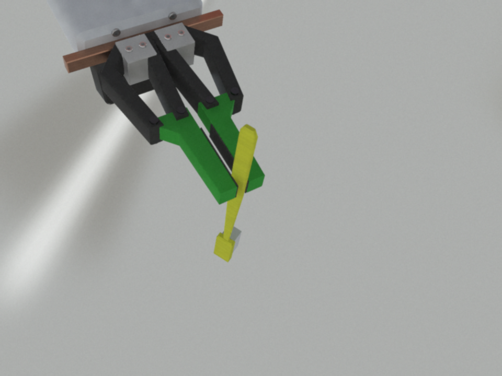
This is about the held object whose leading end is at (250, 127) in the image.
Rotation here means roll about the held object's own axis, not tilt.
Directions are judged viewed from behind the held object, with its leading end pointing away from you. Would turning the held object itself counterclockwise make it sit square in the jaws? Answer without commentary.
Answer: yes

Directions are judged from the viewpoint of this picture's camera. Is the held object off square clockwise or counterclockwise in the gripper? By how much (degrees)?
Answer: counterclockwise, 28 degrees

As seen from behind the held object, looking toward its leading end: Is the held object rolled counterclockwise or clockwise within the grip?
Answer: clockwise
